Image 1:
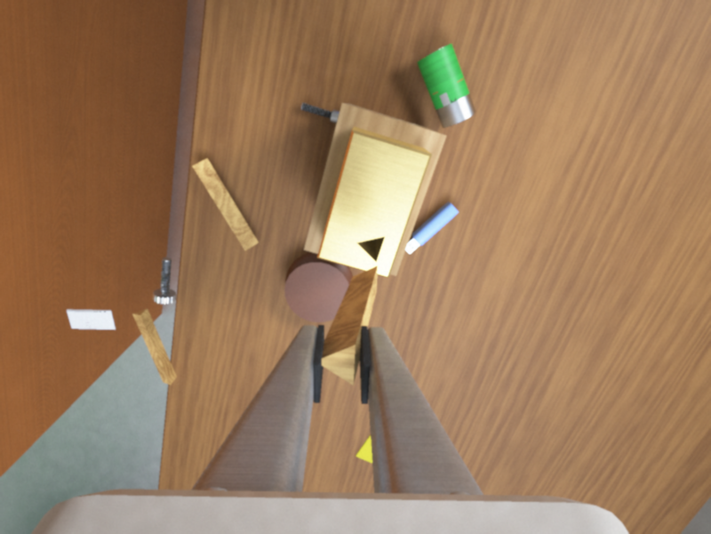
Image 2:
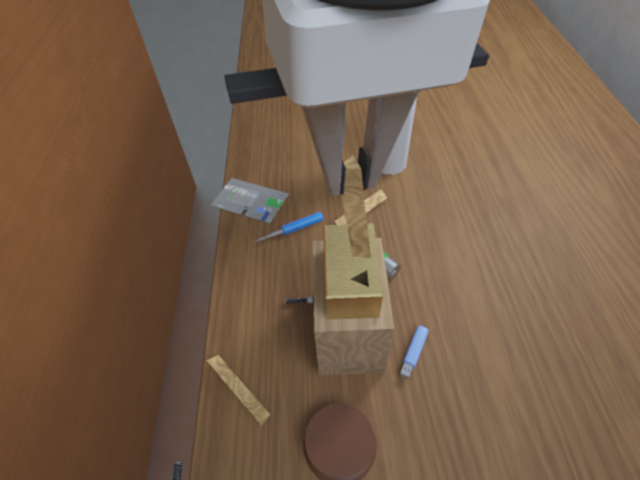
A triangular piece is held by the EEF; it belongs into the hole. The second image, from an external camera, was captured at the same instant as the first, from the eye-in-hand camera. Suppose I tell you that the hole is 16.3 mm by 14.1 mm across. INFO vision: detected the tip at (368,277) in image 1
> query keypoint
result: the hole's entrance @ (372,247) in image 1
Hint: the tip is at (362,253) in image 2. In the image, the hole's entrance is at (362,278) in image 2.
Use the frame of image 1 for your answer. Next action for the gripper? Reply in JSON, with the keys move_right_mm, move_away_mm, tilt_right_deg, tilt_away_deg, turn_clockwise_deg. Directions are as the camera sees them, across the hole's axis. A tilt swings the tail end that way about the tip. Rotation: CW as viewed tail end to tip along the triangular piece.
{"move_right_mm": 2.2, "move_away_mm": -2.7, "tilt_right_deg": 6, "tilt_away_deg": 4, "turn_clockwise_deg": 14}
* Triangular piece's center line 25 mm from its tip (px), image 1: (362,297)
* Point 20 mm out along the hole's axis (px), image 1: (373,260)
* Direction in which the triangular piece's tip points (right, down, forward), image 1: [0.14, -0.30, 0.94]
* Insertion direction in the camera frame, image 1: [0.04, -0.37, 0.93]
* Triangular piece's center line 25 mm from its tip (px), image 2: (359,228)
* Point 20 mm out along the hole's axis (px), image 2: (363,263)
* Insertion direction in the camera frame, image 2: [0.04, 0.62, 0.78]
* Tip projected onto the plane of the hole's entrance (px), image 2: (360,282)
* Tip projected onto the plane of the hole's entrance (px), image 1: (368,252)
